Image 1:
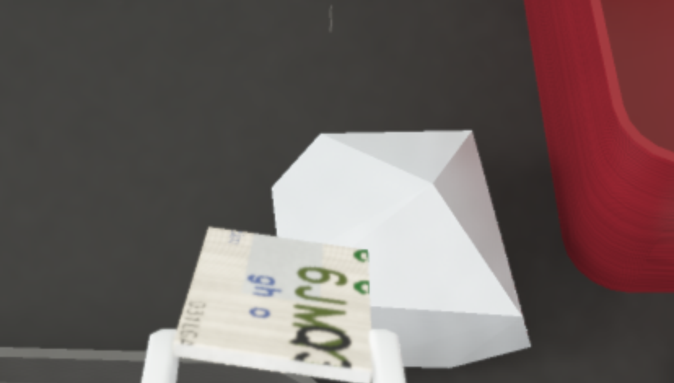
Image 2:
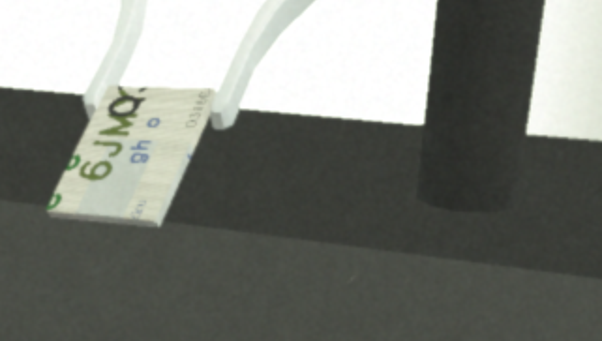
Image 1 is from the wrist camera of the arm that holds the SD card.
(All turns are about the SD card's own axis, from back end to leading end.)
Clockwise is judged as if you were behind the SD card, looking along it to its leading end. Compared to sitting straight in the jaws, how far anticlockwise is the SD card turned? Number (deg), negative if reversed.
-6.9
